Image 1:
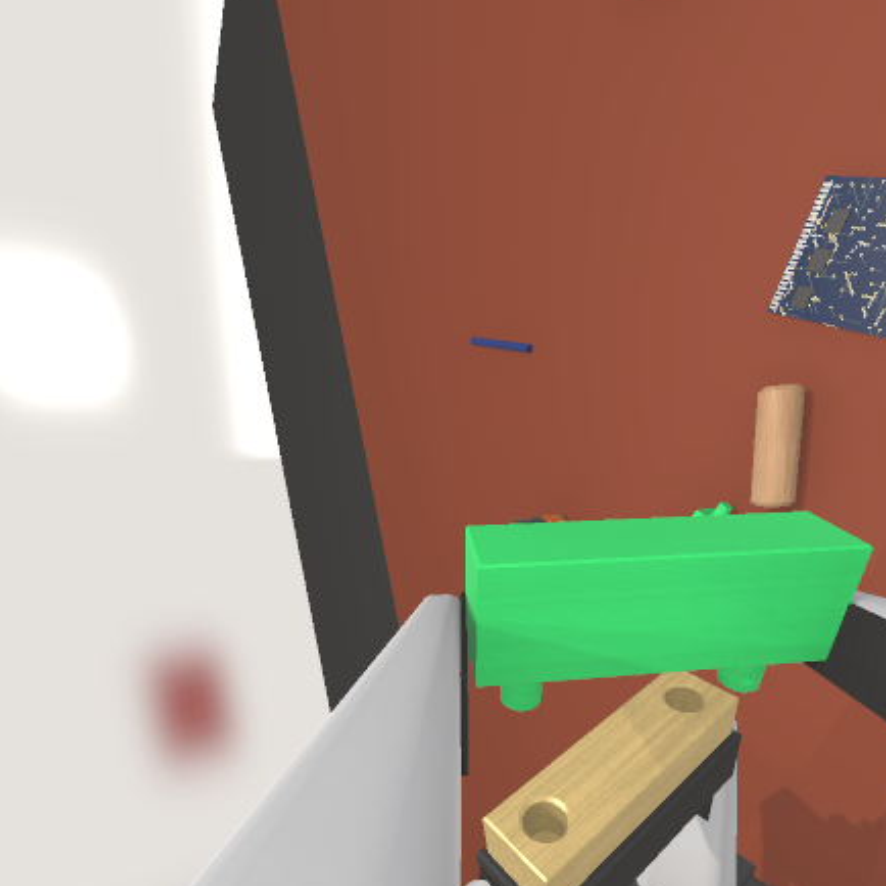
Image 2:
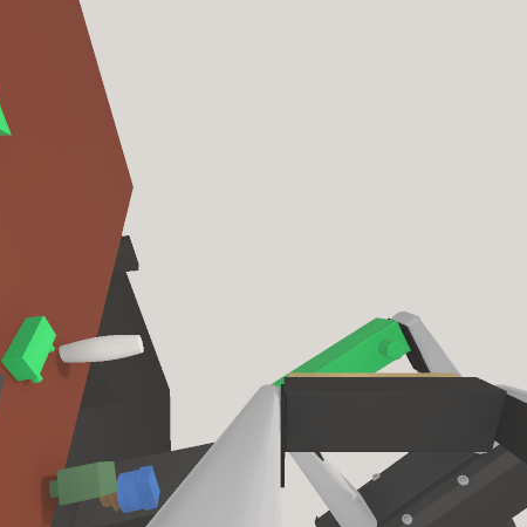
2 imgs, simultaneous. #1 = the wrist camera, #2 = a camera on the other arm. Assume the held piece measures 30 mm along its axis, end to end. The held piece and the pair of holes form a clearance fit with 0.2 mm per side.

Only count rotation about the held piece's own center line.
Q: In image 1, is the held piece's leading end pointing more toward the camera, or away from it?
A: Away
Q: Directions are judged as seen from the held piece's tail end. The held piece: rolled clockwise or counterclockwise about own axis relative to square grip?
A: Counterclockwise
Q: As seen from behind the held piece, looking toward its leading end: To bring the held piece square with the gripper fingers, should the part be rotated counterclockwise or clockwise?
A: Clockwise
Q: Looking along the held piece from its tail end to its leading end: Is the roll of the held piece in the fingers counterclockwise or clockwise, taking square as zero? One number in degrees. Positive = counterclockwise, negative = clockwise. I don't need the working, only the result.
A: 6
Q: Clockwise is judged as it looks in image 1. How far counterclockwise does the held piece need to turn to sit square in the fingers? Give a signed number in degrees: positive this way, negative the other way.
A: -6
